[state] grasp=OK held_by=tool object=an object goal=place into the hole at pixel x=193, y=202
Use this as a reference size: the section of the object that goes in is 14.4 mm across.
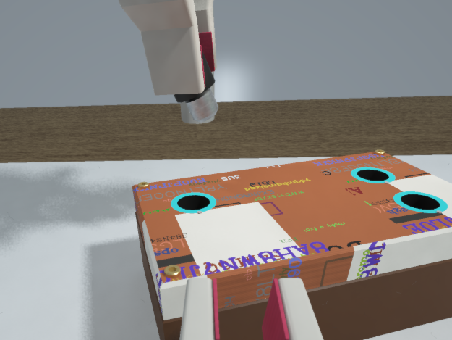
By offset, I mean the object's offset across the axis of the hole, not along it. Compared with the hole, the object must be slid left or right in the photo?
Left
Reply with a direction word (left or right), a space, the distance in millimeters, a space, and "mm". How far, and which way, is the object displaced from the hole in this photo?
right 8.1 mm
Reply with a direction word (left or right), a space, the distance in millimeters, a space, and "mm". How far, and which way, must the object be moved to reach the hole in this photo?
left 8.1 mm
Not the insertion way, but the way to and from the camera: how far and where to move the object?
44.2 mm closer to the camera
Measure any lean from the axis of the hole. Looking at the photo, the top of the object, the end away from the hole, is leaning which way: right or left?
left
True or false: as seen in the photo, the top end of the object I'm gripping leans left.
True
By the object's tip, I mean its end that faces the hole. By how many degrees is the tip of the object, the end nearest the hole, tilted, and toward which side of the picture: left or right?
24° to the right
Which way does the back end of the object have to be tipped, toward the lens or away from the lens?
Away from the lens
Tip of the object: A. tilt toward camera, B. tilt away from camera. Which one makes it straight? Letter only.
A
